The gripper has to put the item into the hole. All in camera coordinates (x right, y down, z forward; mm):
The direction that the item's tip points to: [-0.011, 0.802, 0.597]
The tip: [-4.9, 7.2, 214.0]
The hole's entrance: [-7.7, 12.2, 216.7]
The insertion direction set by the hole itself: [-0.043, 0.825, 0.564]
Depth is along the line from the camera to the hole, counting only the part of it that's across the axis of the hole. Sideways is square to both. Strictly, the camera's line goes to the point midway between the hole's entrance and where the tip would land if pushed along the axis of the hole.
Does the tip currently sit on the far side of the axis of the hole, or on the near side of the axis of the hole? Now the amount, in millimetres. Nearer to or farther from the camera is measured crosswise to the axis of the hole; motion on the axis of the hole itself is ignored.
Far side, 0.6 mm
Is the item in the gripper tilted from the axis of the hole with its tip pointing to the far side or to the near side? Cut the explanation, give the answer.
Far side
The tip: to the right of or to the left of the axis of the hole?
Right
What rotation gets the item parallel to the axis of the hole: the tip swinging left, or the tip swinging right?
Left
